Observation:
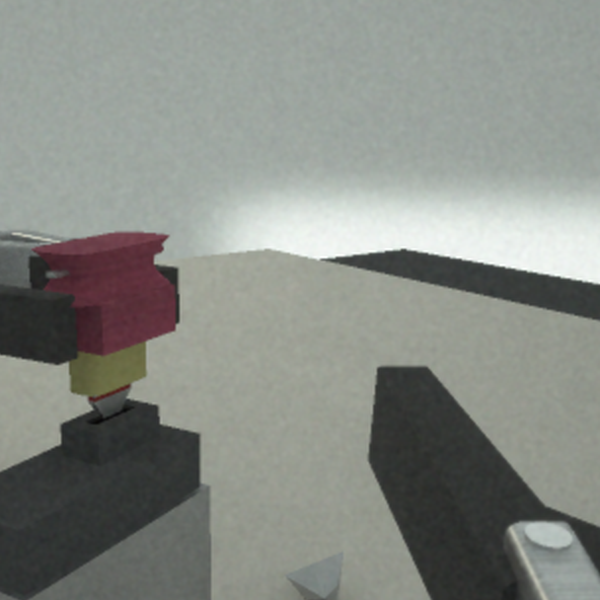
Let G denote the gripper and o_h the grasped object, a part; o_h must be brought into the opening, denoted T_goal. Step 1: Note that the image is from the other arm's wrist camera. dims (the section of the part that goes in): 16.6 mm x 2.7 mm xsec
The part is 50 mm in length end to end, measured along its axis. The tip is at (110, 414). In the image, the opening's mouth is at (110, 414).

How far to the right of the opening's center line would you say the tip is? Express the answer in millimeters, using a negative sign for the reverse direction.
0

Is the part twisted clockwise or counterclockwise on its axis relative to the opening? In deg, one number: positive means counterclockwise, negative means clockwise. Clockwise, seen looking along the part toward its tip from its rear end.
0
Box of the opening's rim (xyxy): [87, 405, 133, 424]
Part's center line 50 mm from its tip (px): (103, 242)
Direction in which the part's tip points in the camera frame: [0.01, 0.95, 0.31]
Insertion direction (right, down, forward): [0.01, 0.95, 0.31]

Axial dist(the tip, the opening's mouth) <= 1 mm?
Yes
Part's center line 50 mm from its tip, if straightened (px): (103, 242)
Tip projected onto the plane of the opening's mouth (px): (110, 414)
